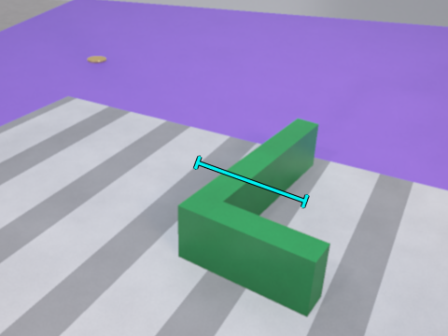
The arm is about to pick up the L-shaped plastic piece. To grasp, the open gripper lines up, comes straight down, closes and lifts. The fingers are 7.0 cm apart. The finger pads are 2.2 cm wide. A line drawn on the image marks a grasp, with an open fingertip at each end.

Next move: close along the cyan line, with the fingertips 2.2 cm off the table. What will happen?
It's held firmly, and lifts cleanly.
